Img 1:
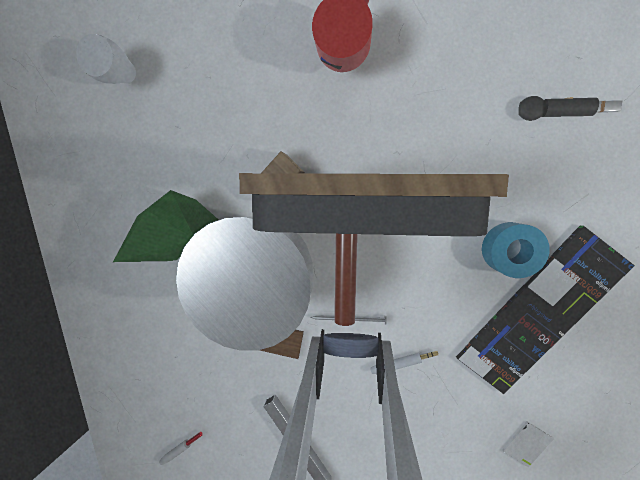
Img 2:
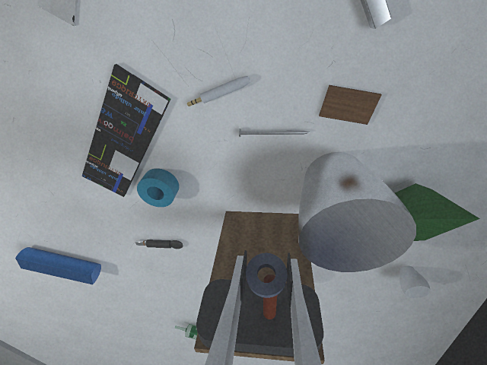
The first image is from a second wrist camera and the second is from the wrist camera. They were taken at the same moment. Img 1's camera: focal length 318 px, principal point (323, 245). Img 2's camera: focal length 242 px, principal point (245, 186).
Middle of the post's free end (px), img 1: (344, 321)
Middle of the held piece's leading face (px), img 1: (350, 335)
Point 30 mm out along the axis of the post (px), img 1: (343, 386)
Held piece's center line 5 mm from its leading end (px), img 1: (350, 348)
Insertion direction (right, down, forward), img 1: [0.01, -0.99, -0.16]
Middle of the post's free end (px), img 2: (270, 280)
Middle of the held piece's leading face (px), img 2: (266, 276)
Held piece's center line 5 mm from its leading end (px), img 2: (266, 274)
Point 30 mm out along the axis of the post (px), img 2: (272, 248)
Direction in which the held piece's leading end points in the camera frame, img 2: [0.07, 0.56, 0.83]
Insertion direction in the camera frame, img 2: [0.04, 0.79, 0.61]
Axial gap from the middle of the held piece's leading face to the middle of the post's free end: 5.8 mm
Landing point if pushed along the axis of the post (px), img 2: (266, 281)
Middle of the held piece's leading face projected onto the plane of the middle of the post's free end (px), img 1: (351, 322)
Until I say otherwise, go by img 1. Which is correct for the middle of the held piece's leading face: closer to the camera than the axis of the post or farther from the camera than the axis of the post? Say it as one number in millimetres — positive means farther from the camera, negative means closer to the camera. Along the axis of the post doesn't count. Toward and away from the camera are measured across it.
-0.9
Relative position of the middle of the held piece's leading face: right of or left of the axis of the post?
Right
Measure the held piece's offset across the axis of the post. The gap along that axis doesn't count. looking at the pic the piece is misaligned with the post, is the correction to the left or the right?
to the left
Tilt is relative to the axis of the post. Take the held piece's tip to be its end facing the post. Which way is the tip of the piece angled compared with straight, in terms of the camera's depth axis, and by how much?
Away from the camera, 19°
